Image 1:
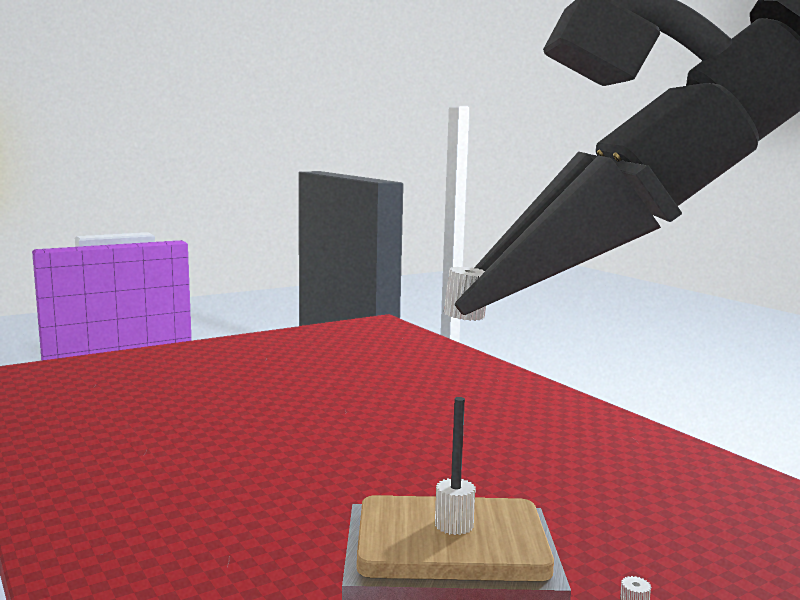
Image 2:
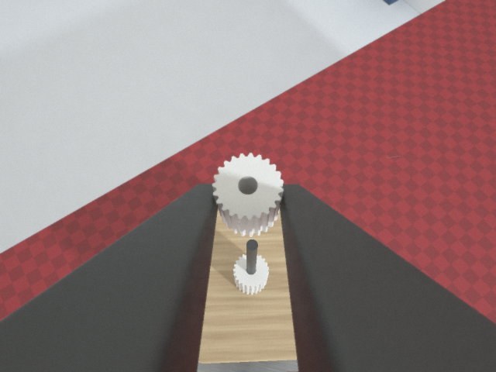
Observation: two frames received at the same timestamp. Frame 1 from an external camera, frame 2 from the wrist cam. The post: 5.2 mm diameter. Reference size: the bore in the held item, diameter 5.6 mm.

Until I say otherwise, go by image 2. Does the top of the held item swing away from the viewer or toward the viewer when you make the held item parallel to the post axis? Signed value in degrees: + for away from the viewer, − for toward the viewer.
6
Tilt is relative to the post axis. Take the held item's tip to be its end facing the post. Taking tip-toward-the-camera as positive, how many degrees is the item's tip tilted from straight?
-6 degrees
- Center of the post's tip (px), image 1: [459, 398]
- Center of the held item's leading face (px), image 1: [464, 314]
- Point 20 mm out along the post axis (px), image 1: [461, 360]
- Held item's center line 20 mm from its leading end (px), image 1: [469, 274]
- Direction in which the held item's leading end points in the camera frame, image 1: [-0.12, 0.96, 0.25]
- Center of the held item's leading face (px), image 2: [249, 207]
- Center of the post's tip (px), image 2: [252, 244]
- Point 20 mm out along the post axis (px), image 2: [252, 229]
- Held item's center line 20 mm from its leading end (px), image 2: [247, 187]
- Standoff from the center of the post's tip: 43.2 mm
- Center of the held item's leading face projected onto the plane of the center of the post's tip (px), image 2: [248, 245]
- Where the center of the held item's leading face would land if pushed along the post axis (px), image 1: [460, 399]
